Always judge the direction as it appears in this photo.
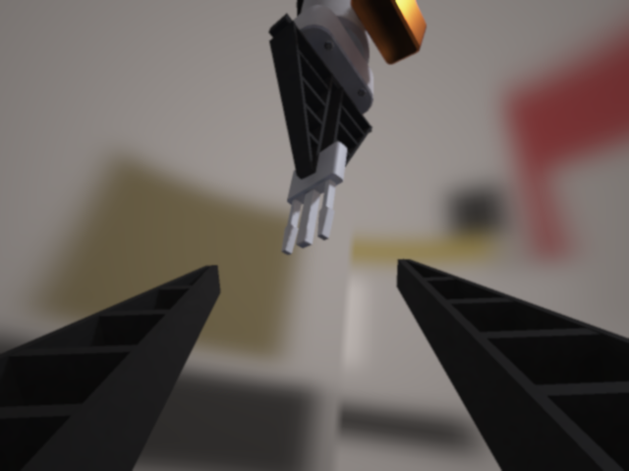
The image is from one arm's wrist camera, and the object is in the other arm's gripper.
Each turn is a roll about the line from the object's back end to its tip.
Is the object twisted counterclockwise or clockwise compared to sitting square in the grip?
counterclockwise
